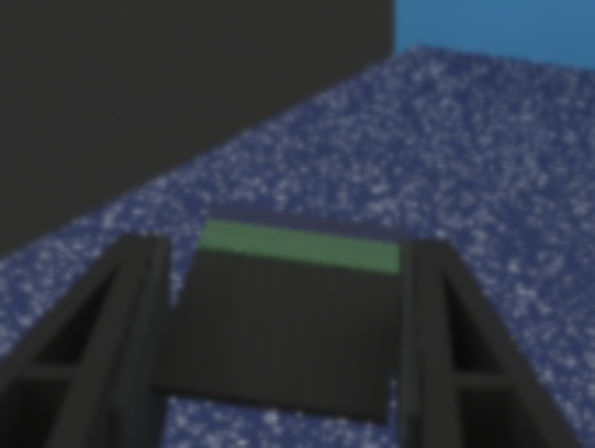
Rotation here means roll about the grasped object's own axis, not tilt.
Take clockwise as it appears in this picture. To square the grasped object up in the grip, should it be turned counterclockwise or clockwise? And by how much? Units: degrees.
6° counterclockwise

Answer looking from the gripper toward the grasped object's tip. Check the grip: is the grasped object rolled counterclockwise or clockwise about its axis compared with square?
clockwise

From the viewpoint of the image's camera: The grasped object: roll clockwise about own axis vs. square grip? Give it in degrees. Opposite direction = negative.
6

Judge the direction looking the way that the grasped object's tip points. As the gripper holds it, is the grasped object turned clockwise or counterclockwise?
clockwise
